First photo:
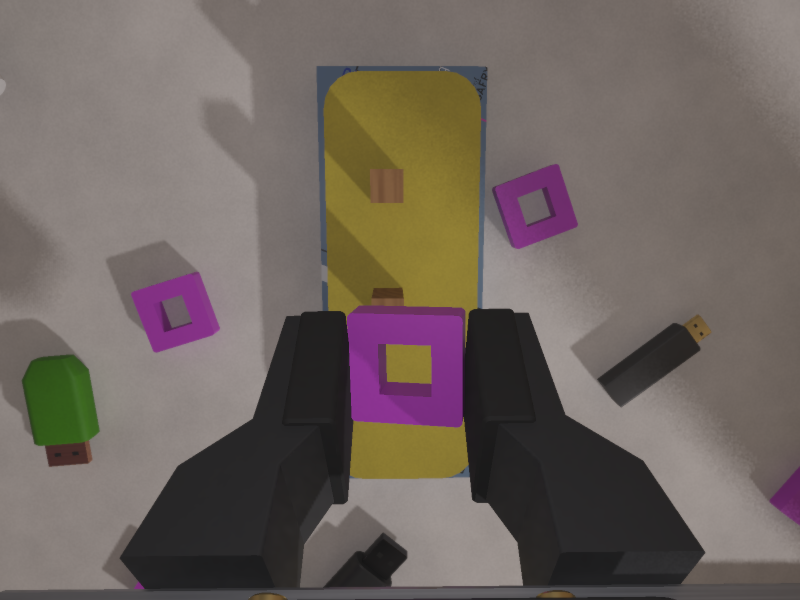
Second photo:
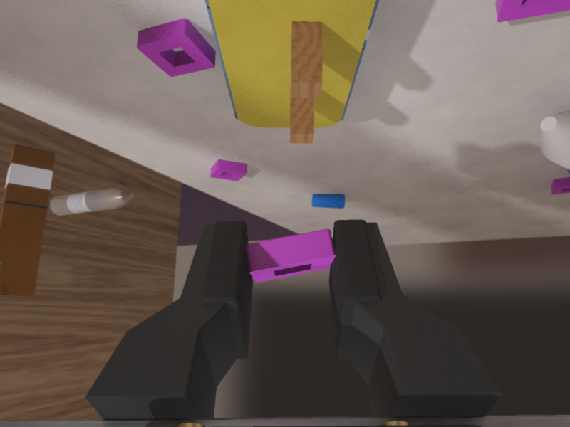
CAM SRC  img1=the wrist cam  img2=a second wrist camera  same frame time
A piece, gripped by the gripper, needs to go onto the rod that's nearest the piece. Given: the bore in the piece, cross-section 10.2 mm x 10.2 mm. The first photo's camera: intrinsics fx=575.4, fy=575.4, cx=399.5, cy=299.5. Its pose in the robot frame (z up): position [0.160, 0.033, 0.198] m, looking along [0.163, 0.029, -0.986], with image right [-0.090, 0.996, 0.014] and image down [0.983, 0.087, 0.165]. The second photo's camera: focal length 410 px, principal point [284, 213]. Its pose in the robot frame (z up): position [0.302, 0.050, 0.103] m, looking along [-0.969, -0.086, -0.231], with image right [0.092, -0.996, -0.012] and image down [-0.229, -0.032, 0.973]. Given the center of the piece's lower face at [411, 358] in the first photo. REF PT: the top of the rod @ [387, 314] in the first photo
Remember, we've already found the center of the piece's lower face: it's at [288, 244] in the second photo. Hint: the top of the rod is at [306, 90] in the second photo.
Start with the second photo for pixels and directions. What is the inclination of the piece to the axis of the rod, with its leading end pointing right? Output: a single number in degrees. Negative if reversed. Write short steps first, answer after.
Leading end at [288, 244]
10 mm back along its center line: [295, 280]
If it were straight, that would be at [287, 281]
The difference has a component of 7.5 px right
At about 3.71 px/mm, that's 7.5 / 3.71 = 2.0 mm
Its tail end leans asin(2.0 / 10) = 12° that way, so its leading end points left
Final answer: -12
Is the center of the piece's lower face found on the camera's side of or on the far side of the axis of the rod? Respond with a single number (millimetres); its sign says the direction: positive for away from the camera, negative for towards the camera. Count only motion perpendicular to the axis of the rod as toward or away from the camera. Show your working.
Leading end at [288, 244], rod at [306, 90]
Gap along the axis ≈ 47.3 mm
Pushed straight on, it lands at [289, 90]
Its miss has a component of 0.4 px towards the camera
Scale that way ≈ 1.73 px/mm
Offset = 0.4 / 1.73 = 0.2 mm
Final answer: -0.2
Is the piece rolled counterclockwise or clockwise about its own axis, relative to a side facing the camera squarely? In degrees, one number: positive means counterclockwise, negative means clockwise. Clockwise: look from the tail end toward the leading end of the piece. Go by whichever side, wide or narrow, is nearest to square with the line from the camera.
-2
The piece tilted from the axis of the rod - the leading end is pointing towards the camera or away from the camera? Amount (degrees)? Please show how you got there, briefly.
If it were straight, the piece would be seen about 81° from end-on
It's seen about 78° from end-on
Its tail end leans 81 - 78 = 3° towards the camera, so its leading end points away from the camera
Final answer: away, 3 degrees
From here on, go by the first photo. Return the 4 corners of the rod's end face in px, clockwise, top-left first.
[371, 298], [403, 298], [403, 329], [371, 330]
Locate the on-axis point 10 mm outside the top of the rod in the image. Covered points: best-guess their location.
[387, 321]
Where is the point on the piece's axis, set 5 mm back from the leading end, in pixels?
[406, 367]
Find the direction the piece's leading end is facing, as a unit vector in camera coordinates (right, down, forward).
[0.19, -0.21, 0.96]
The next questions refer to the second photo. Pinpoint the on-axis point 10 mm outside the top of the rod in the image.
[306, 121]
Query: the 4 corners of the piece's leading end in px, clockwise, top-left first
[244, 244], [330, 227], [324, 245], [252, 259]
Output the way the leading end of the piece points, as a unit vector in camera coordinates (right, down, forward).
[-0.19, -0.94, 0.28]
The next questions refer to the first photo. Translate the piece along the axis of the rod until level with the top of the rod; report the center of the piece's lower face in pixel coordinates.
[405, 314]
